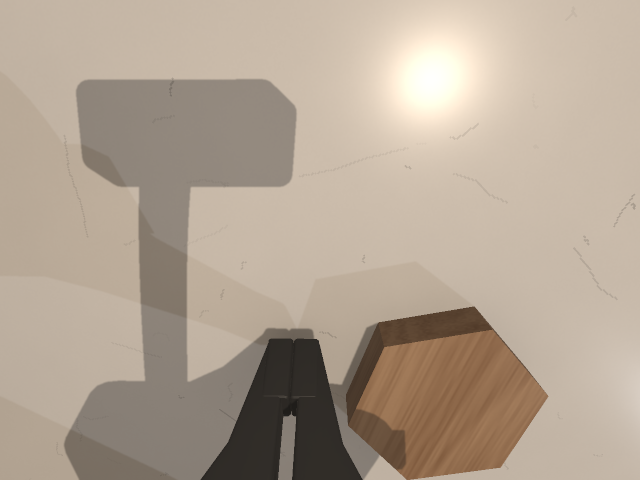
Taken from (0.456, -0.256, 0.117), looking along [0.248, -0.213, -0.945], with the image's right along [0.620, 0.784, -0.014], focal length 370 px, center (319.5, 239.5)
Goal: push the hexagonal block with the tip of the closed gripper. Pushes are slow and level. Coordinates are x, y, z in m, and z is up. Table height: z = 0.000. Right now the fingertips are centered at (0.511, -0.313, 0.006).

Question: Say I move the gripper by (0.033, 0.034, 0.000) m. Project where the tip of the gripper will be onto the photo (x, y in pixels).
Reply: (427, 362)

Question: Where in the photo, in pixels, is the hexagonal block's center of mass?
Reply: (439, 395)

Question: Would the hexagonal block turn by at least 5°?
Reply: Yes
